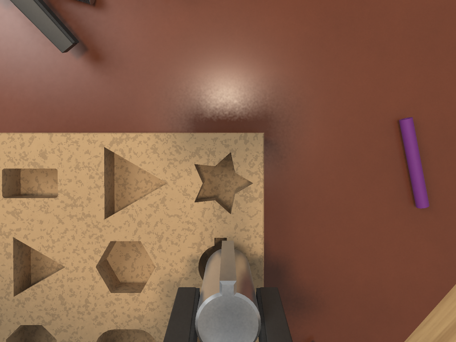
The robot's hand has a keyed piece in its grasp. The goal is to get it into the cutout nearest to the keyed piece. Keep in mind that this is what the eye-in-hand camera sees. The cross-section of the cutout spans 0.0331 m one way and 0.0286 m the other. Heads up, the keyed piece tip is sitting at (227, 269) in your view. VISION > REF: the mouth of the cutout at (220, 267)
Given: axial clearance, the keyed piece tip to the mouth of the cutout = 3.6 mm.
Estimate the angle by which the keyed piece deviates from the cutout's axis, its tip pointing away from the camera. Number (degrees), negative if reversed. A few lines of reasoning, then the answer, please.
If it were straight, the keyed piece would be seen about 17° from end-on
It's seen about 19° from end-on
Its back end leans 19 - 17 = 2° farther from the camera, so its tip points closer to the camera
=> -2
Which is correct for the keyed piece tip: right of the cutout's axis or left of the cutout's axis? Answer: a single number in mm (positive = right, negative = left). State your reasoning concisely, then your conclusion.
Tip at (227, 269), cutout at (220, 267)
Gap along the axis ≈ 3.6 mm
Pushed straight in, it lands at (227, 267)
Its miss has a component of 7.1 px right
Scale that way ≈ 1.56 px/mm
Offset = 7.1 / 1.56 = 4.6 mm
=> 4.6
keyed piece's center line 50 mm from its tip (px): (227, 303)
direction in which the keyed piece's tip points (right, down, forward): [0.00, -0.04, 1.00]
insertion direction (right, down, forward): [0.00, -0.02, 1.00]
